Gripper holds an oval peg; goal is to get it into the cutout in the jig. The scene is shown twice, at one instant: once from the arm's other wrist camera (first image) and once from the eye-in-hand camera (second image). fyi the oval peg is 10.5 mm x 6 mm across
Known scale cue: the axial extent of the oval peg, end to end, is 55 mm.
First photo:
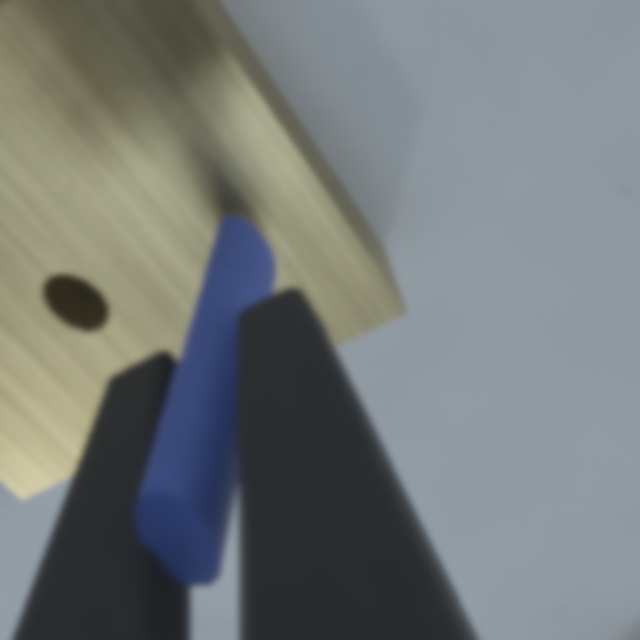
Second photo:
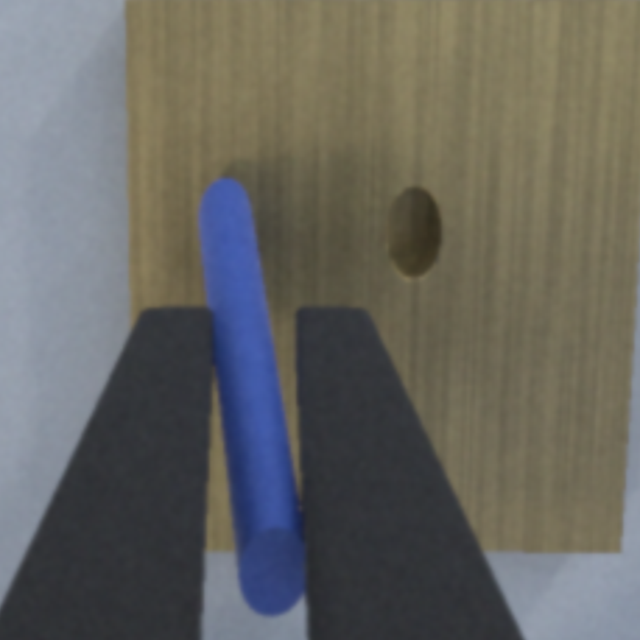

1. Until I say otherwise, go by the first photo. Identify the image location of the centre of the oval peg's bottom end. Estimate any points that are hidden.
(246, 253)

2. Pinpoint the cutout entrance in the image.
(76, 303)

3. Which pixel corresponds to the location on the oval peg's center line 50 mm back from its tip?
(187, 506)

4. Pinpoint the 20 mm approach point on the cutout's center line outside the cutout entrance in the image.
(88, 426)

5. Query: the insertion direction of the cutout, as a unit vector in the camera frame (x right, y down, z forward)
[-0.14, -0.66, 0.74]

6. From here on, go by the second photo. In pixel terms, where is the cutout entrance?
(414, 234)

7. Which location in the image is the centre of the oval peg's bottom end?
(224, 217)

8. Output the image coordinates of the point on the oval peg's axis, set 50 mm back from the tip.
(268, 531)

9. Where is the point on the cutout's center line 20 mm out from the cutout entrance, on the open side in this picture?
(435, 275)

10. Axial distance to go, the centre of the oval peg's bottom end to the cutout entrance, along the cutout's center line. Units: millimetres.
3 mm

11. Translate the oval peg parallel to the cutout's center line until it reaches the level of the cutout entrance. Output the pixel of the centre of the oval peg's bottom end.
(225, 212)

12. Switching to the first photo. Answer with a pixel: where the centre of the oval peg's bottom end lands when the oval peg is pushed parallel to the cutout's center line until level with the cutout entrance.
(242, 235)

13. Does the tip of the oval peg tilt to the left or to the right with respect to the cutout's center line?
Right

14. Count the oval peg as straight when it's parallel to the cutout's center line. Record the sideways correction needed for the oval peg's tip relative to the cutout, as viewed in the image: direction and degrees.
Left, 13°

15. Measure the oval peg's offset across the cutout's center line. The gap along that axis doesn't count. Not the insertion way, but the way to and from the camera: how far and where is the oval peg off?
7 mm too close to the camera

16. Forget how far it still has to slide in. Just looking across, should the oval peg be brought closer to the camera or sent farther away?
farther away

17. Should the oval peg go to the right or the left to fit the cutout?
It should go to the left.

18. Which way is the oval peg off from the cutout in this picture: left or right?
right

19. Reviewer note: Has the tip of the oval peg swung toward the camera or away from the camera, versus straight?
The tip has swung 17° away from the camera.

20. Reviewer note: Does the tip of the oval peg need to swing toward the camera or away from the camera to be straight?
The tip needs to swing 17° toward the camera.
